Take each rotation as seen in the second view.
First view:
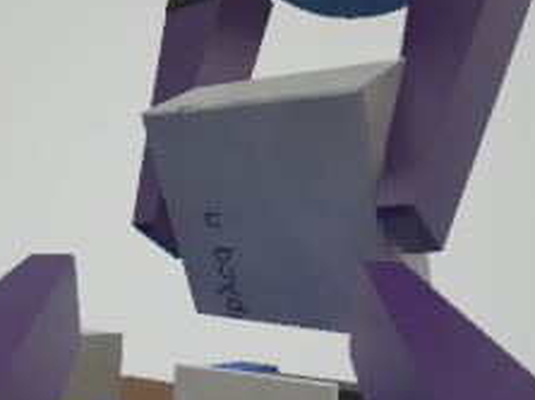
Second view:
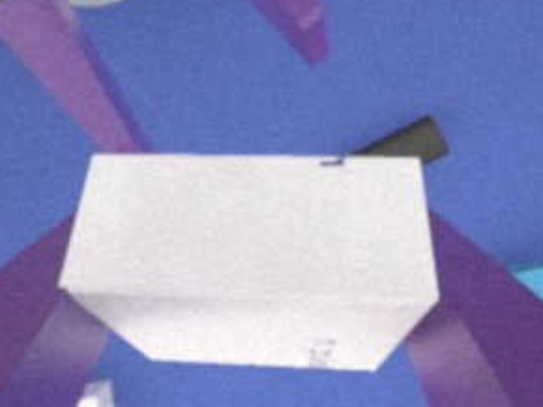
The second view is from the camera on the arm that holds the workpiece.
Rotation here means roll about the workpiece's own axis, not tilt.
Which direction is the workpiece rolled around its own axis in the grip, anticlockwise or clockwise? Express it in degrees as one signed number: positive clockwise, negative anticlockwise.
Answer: -4
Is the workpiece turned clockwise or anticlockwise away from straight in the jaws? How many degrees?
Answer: Anticlockwise, 4°
